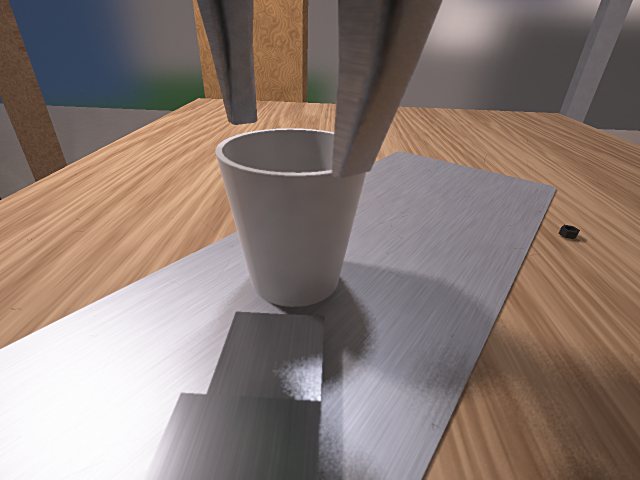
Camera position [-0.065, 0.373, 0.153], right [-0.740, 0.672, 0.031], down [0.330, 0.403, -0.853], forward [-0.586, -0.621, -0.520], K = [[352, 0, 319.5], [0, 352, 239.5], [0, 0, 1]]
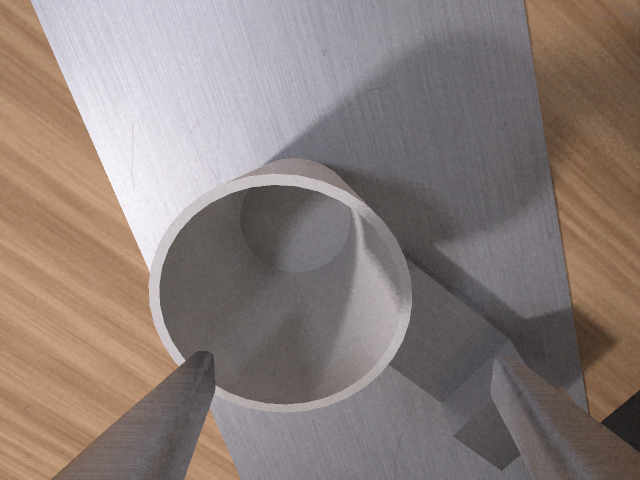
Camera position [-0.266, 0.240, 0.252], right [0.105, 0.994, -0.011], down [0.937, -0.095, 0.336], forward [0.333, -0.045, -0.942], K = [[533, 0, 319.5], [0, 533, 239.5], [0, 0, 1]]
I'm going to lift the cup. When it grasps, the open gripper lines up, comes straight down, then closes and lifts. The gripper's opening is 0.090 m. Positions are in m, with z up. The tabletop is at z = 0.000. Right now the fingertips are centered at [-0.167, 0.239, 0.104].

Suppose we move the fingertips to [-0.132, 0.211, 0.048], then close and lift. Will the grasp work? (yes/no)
no

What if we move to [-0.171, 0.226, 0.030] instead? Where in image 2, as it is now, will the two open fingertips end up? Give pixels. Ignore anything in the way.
[216, 274] and [415, 276]

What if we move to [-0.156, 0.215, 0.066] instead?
[179, 345] and [403, 348]
